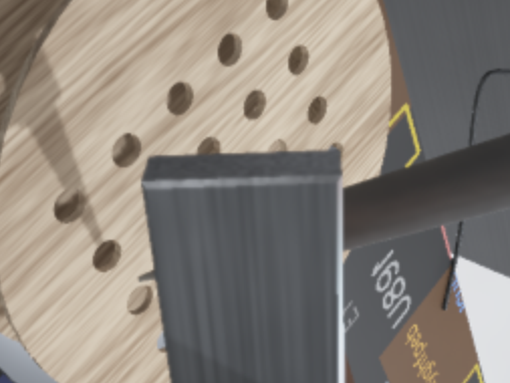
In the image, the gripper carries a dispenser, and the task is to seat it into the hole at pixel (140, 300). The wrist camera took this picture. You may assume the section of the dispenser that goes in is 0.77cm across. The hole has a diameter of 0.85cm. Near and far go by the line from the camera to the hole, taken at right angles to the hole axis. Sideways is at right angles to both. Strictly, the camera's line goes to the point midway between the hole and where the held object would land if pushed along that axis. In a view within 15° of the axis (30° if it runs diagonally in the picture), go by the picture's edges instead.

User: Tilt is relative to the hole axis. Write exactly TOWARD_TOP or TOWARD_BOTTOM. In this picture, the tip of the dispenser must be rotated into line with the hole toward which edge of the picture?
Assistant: TOWARD_TOP
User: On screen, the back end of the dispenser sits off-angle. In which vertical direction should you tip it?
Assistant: Down
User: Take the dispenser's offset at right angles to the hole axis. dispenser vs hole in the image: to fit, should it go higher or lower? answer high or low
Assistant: low
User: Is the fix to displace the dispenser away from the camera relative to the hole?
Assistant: Yes
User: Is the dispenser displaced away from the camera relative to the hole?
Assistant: No
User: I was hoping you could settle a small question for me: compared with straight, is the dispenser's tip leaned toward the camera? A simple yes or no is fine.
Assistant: No
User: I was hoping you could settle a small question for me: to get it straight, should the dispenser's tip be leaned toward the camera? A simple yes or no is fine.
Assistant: Yes
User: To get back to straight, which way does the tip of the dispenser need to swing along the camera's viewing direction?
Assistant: Toward the camera
